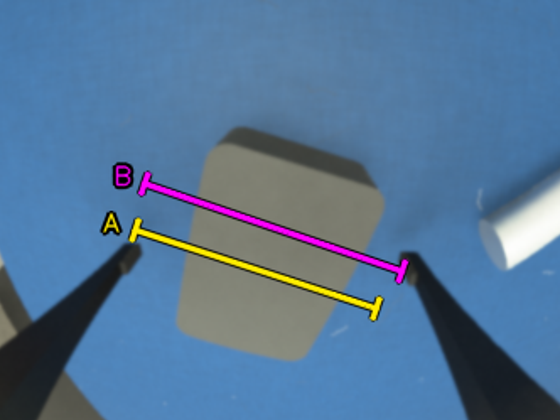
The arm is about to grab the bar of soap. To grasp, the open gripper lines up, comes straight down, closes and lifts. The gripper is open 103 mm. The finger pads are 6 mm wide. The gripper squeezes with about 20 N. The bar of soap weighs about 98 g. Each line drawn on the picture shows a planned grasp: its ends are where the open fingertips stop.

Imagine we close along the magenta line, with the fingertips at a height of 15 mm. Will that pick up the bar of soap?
Yes.
